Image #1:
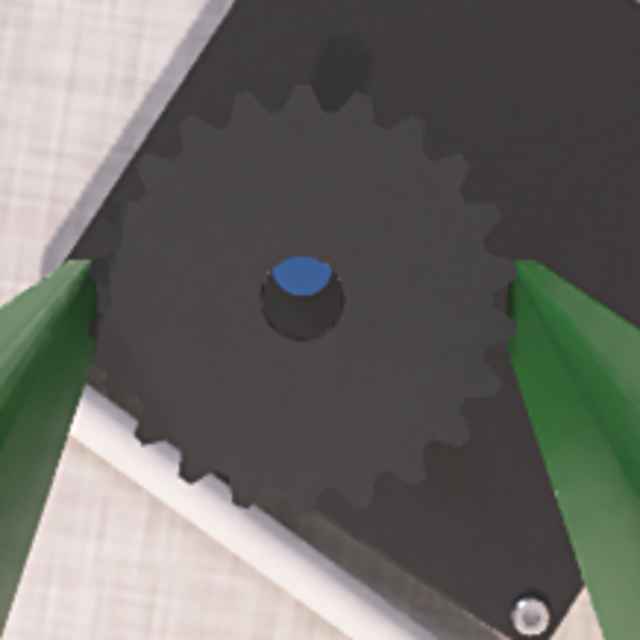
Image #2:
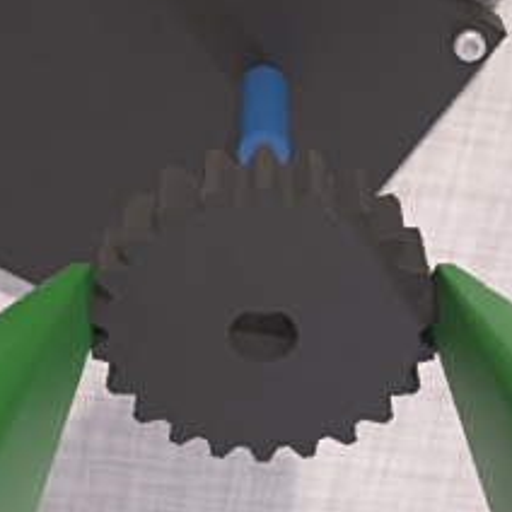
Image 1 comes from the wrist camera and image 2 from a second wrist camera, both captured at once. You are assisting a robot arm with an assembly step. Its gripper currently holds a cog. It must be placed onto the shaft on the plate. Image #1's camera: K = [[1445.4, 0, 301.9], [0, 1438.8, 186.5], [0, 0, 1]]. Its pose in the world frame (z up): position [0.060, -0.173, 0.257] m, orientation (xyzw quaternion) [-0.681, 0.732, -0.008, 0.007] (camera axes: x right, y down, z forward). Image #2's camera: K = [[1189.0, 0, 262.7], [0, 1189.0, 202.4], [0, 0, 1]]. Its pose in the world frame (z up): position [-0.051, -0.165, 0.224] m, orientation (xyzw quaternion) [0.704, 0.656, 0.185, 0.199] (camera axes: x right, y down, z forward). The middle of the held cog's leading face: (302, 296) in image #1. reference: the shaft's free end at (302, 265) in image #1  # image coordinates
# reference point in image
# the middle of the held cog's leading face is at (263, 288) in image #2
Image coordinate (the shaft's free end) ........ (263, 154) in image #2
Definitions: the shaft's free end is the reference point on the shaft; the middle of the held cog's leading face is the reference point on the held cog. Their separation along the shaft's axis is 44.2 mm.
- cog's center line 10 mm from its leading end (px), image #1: (302, 299)
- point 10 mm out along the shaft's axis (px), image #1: (302, 268)
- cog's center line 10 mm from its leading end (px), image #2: (263, 331)
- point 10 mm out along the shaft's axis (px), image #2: (263, 182)
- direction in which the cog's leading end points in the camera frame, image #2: [0.00, -0.54, 0.84]
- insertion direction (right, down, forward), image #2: [0.00, -0.52, 0.85]
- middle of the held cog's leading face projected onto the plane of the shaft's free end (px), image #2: (263, 143)
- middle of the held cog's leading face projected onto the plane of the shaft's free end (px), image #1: (302, 280)
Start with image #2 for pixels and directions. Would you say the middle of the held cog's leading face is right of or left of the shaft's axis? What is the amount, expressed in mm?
0.0 mm
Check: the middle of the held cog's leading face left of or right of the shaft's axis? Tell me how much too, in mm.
0.0 mm
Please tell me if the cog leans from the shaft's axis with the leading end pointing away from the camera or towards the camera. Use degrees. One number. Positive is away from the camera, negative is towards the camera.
-1
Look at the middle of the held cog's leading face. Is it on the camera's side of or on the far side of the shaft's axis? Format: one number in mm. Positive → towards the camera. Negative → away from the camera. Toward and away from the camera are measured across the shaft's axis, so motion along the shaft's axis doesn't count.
2.2
